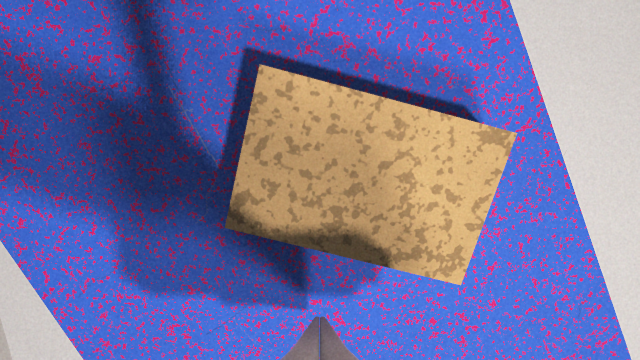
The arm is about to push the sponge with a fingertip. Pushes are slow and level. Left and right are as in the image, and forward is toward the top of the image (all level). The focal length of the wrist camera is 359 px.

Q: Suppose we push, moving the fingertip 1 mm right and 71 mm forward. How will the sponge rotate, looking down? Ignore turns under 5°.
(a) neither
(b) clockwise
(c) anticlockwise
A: b

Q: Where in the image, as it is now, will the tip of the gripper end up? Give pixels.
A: [322, 169]

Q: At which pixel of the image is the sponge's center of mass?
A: [362, 174]

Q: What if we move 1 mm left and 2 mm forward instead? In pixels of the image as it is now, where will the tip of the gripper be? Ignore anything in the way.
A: [317, 329]

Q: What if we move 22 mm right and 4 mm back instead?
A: [371, 342]

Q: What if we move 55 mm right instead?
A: [449, 333]

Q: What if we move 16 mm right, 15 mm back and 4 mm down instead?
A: [355, 359]
